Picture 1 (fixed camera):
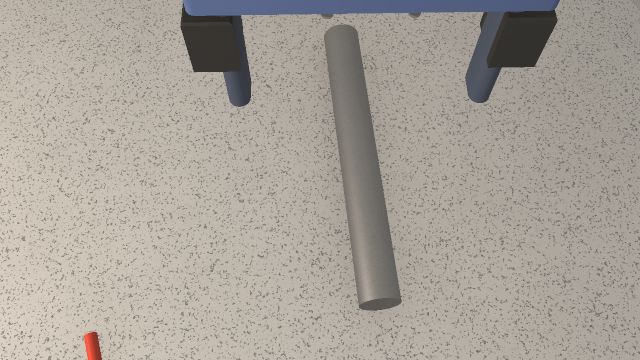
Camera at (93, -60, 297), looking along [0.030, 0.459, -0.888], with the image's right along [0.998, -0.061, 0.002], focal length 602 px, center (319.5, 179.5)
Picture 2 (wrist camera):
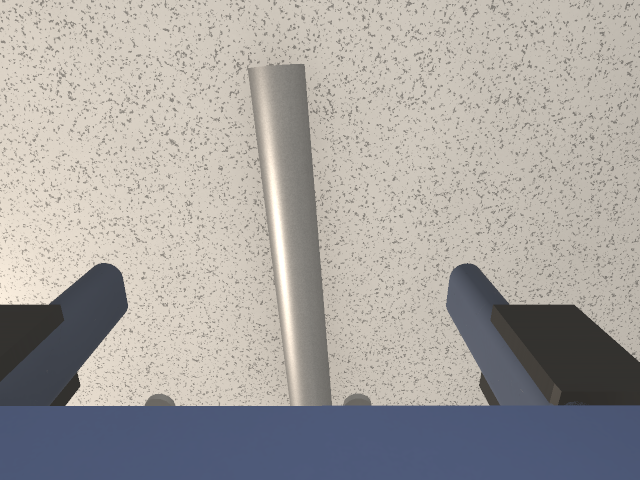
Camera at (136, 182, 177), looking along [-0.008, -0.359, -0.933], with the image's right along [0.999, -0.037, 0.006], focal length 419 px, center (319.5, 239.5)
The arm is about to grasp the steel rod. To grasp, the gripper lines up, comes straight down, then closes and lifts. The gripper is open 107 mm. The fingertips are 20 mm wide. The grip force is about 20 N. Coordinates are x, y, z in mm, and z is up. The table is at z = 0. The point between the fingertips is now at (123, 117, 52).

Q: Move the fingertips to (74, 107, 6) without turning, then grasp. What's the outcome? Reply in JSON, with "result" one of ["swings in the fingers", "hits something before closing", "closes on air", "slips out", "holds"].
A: {"result": "hits something before closing"}

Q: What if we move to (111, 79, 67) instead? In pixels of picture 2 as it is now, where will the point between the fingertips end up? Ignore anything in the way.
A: (256, 411)
